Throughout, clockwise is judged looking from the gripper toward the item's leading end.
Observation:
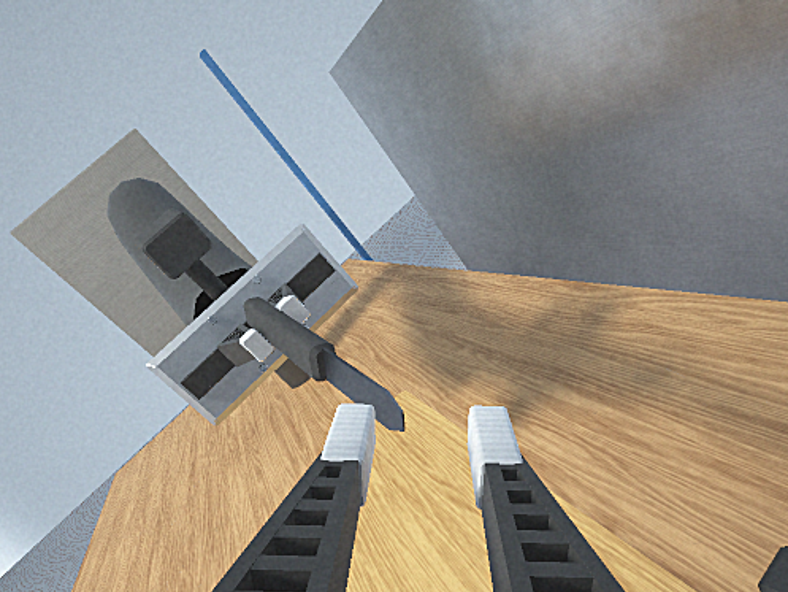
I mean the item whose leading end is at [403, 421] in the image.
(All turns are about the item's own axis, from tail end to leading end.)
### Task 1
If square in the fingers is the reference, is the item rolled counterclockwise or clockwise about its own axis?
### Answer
Counterclockwise
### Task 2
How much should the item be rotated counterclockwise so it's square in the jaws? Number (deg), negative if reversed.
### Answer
-31
